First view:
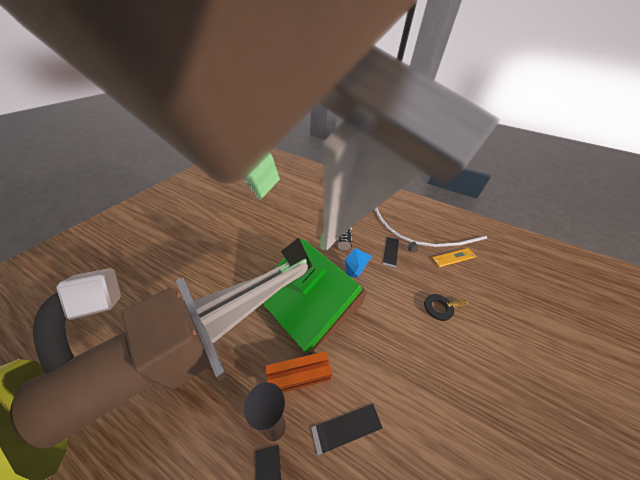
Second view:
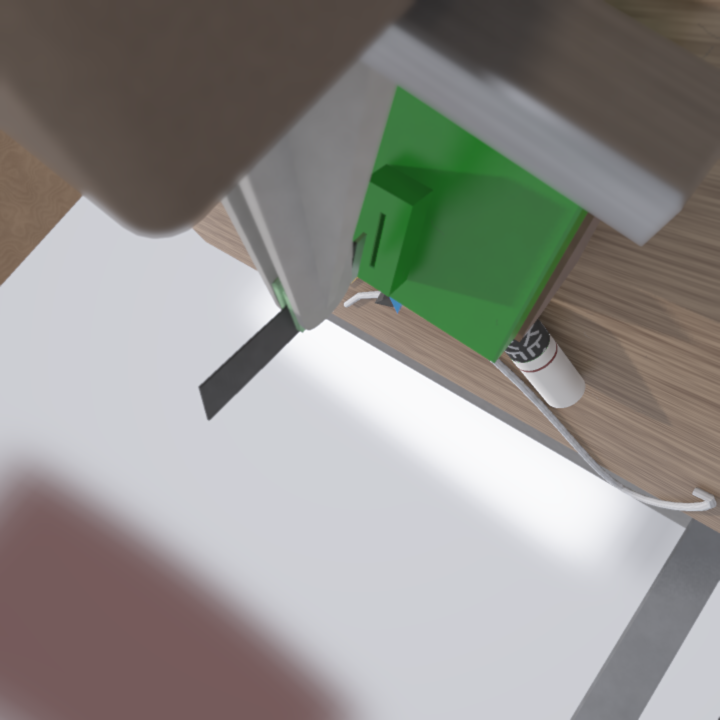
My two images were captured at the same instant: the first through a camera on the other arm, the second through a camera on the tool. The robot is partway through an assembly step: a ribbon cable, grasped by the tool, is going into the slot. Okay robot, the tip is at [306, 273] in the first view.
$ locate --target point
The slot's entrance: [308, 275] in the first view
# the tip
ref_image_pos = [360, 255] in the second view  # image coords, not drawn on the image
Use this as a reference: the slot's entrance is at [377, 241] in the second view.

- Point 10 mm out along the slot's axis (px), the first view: [305, 272]
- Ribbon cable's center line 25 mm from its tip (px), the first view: [300, 262]
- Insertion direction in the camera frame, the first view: [0.27, 0.43, 0.86]
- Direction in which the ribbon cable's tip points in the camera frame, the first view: [0.18, 0.52, 0.83]
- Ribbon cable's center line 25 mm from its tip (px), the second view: [300, 312]
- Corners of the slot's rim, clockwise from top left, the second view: [380, 213], [385, 215], [373, 268], [369, 265]
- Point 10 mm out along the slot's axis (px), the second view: [355, 258]
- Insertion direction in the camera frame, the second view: [0.59, -0.58, 0.56]
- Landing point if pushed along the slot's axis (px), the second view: [377, 242]
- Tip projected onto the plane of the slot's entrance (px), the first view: [308, 275]
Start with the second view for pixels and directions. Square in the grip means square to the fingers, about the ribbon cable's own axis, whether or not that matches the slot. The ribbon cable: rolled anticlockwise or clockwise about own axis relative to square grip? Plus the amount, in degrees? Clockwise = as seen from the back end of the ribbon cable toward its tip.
1.6 deg anticlockwise
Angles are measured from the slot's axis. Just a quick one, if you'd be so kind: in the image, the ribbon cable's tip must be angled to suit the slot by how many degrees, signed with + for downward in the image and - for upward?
+4.4°
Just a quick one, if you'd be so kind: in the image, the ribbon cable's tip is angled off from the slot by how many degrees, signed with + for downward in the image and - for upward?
-4.4°
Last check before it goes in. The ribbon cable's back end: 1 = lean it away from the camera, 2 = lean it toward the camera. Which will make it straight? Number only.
2
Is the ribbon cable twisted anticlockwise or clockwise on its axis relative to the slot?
Clockwise
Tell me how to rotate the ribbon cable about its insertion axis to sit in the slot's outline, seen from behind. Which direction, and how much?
Counterclockwise, 5.7 degrees
